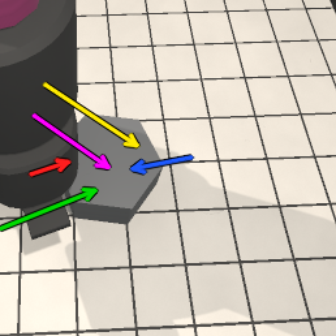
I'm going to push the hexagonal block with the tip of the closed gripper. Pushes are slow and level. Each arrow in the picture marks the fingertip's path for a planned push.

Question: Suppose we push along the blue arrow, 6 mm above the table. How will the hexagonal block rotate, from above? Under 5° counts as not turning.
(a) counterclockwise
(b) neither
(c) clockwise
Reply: b
